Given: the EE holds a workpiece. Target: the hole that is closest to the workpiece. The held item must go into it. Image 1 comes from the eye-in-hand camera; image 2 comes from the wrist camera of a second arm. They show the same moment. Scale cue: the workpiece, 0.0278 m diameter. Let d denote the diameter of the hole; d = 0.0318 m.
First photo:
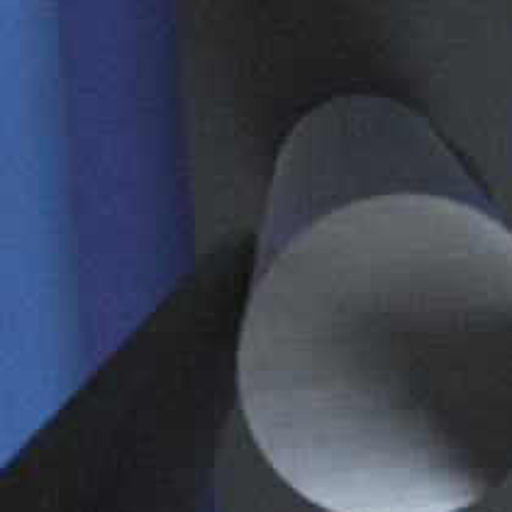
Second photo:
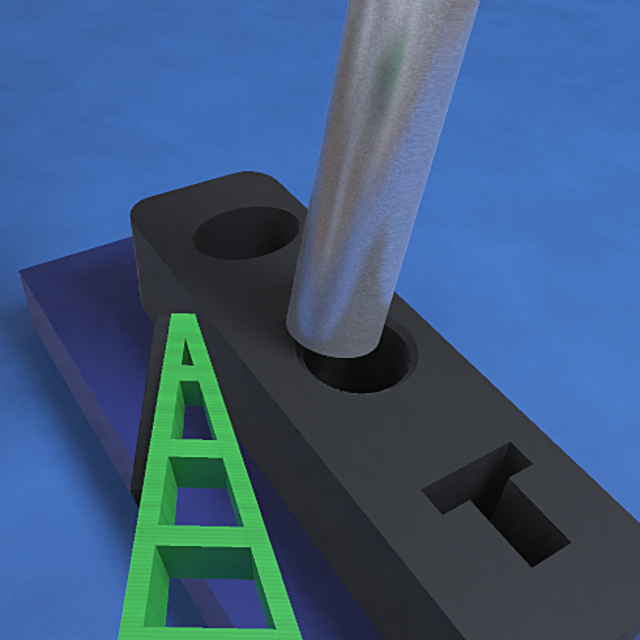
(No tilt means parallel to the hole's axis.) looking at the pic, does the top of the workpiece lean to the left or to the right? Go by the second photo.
right

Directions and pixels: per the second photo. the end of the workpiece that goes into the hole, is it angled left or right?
left

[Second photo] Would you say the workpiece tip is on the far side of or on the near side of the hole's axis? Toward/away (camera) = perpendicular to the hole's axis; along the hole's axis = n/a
far side

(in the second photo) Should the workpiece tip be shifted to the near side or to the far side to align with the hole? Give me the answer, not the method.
near side

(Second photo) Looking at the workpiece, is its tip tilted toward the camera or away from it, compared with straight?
toward
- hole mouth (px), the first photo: (386,228)
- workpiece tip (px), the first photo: (361,181)
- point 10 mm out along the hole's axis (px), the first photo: (378,241)
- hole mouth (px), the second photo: (357,348)
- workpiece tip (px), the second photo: (333,328)
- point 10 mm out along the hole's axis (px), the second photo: (360,322)
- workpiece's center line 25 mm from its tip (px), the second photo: (351,253)
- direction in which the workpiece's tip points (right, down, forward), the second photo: [-0.18, 0.75, 0.63]
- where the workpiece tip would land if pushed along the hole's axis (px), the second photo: (332,334)
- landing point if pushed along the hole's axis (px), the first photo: (363,178)
